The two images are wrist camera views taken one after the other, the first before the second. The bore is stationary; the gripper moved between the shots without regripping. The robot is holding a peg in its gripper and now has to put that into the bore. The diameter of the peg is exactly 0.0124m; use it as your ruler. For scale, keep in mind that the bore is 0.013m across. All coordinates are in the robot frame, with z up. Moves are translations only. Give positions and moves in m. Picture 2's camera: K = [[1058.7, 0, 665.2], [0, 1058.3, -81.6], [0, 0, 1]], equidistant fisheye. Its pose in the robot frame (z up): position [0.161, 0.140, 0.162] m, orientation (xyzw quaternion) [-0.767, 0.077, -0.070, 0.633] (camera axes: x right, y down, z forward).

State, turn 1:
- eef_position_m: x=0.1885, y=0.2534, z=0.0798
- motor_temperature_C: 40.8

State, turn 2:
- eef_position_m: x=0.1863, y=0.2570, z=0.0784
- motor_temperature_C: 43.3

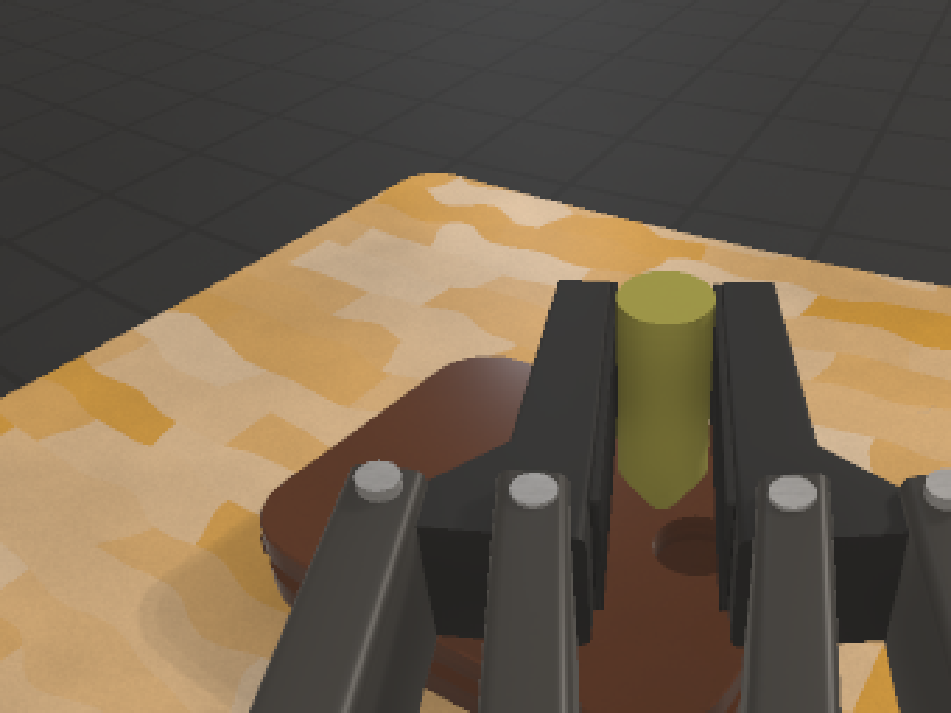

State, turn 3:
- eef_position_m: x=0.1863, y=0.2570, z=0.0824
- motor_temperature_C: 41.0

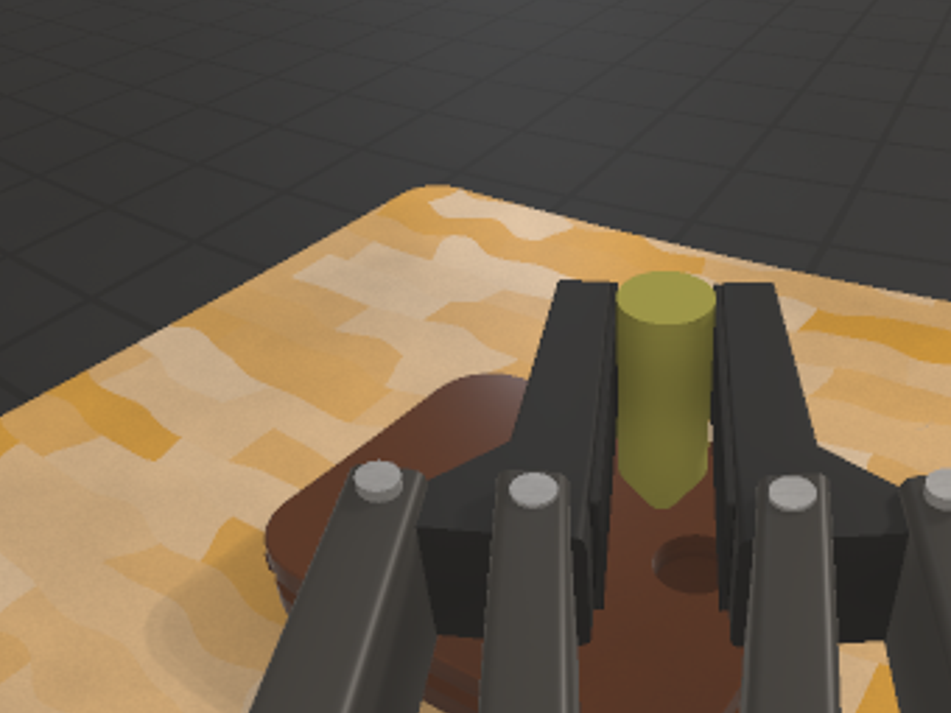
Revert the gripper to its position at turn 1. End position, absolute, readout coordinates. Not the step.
x=0.1885, y=0.2534, z=0.0798
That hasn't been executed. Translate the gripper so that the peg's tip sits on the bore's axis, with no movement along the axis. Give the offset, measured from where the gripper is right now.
x=0.0047, y=-0.0027, z=0.0000
